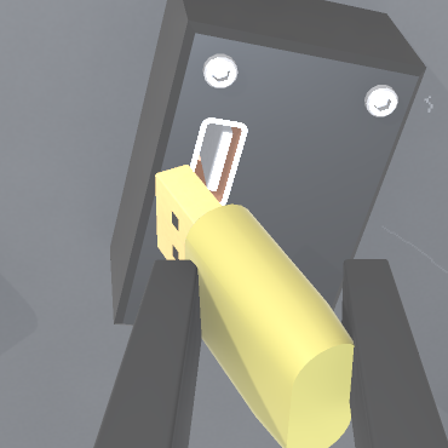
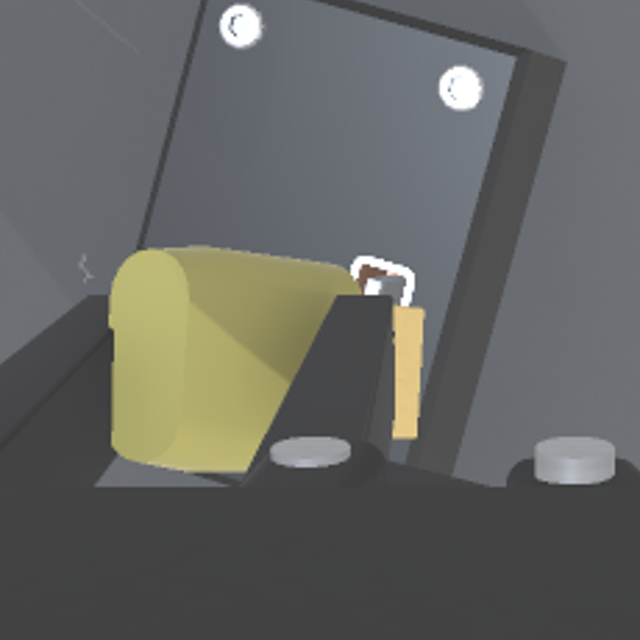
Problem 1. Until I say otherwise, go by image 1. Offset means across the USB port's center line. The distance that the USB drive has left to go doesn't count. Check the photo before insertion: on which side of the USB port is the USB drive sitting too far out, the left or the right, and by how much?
The left, 6.6 mm

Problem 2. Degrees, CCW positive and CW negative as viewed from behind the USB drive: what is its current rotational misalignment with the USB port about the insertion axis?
15°

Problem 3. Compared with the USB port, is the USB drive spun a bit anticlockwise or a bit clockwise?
anticlockwise

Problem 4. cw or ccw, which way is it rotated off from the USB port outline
ccw

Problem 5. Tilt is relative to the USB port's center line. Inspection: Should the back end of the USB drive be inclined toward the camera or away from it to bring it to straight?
The back end should be inclined 10° toward the camera.

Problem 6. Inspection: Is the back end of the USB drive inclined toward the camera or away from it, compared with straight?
The back end is inclined 10° away from the camera.

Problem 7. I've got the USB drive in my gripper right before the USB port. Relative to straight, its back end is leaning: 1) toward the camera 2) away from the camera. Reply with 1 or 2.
2

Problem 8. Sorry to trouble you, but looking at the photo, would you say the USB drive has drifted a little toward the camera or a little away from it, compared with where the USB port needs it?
toward

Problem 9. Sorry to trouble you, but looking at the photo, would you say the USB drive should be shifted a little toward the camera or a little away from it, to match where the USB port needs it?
away

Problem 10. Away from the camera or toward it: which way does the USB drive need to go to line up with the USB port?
away

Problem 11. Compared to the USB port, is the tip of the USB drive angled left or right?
Left.

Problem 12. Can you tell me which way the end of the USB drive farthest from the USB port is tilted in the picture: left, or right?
Right
